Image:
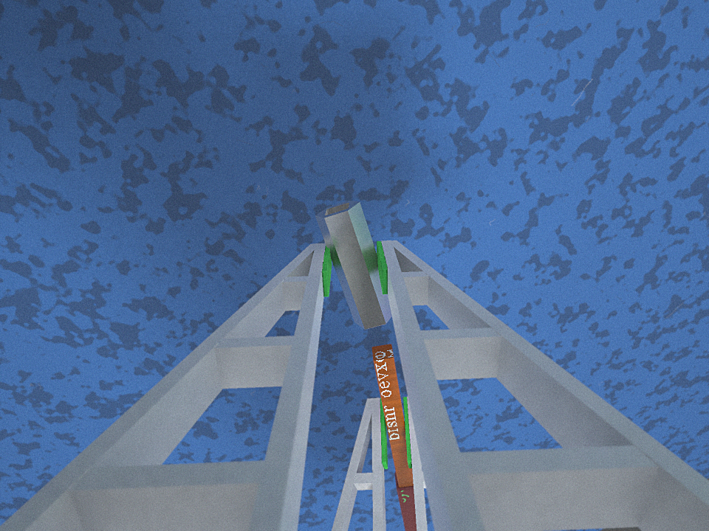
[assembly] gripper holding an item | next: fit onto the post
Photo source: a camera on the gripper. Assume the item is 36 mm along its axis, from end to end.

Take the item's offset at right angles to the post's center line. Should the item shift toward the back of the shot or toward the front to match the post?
Toward the front
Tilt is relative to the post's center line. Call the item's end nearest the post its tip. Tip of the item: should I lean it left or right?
Left.
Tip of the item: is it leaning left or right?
Right.
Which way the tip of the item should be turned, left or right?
It should be turned to the left.
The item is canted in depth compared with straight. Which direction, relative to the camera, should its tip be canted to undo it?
Away from the camera
